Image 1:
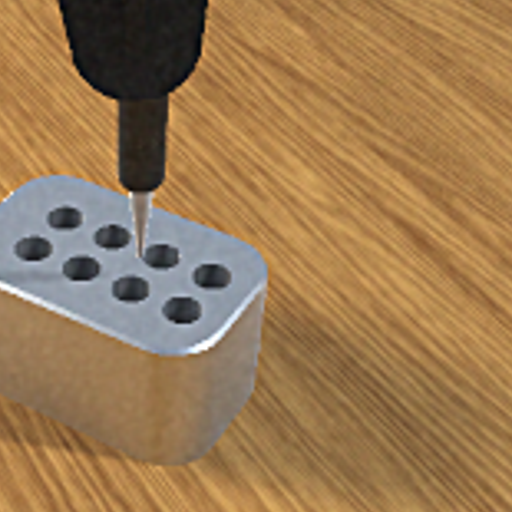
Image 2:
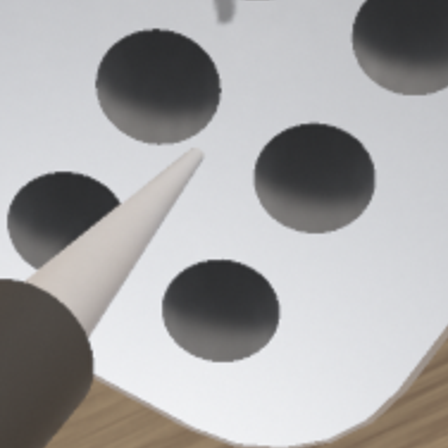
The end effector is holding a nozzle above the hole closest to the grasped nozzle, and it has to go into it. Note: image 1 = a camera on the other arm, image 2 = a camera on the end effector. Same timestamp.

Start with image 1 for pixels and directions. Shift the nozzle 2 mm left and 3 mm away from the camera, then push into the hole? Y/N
No. That move goes the wrong way. Swing the nozzle's back end 17 deg away from the camera, pivoting on its tip. Shift the nozzle 2 mm left and 3 mm towards the camera. Then slide it straight in.
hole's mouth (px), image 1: (131, 289)
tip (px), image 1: (140, 255)
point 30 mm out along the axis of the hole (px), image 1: (132, 172)
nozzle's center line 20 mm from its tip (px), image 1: (141, 199)
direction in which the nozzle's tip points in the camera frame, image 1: [0.02, 0.41, 0.91]
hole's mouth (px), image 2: (158, 87)
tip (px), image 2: (196, 155)
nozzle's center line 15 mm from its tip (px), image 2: (108, 251)
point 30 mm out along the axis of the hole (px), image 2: (115, 296)
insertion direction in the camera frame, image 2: [-0.01, -0.50, 0.87]
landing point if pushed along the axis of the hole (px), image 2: (202, 114)
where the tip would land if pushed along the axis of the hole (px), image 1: (139, 279)

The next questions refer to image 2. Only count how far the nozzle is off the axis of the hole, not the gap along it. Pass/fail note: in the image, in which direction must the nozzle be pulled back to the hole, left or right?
Left

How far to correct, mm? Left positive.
3 mm
